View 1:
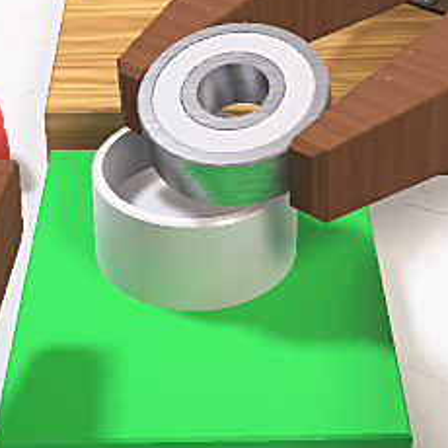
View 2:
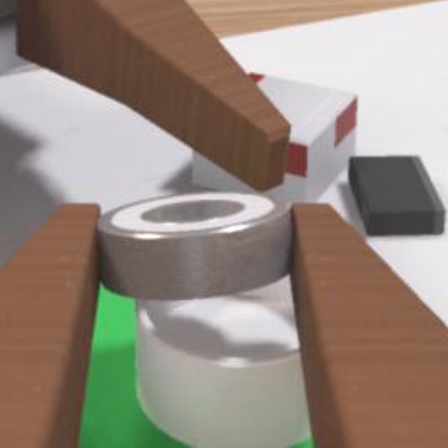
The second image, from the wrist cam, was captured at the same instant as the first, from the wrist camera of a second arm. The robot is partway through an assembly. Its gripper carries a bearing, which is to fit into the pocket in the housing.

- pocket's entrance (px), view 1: (195, 162)
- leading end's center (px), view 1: (240, 130)
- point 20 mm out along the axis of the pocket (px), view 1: (194, 39)
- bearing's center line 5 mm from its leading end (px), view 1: (235, 106)
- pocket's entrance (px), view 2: (239, 298)
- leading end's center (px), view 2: (198, 271)
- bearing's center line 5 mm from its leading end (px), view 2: (194, 235)
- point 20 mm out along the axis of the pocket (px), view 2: (240, 171)
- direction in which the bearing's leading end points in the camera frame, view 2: [0.09, 0.99, 0.06]
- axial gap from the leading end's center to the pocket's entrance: 6.4 mm
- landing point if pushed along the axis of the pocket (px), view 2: (198, 311)
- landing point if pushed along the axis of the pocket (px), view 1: (240, 168)

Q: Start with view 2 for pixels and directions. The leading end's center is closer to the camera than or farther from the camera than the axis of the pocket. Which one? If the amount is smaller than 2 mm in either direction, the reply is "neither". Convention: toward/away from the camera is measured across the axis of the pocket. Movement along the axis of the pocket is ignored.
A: closer

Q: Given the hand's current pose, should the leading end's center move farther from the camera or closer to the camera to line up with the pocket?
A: farther

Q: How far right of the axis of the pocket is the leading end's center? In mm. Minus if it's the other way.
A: -5.7

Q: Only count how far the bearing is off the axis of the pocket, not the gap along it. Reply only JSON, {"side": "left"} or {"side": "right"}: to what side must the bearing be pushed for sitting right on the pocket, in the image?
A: {"side": "right"}

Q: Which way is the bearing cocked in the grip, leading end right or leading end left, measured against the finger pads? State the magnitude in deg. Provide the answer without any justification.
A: right, 5°

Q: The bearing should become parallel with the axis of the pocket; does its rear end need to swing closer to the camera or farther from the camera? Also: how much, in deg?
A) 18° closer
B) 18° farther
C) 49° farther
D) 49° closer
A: A

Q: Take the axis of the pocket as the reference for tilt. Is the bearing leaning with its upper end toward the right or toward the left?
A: Its upper end is leaning toward the left.

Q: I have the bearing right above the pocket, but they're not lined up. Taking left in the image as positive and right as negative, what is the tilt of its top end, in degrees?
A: 5°

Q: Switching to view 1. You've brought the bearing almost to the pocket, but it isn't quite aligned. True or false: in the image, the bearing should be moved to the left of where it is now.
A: True

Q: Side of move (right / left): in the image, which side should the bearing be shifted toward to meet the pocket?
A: Left

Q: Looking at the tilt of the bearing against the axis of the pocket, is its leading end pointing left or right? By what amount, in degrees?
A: right, 8°

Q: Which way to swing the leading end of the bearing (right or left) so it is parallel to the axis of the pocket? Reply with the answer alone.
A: left

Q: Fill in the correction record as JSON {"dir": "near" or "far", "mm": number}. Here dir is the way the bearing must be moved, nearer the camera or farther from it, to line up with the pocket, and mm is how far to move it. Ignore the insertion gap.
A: {"dir": "far", "mm": 1.5}
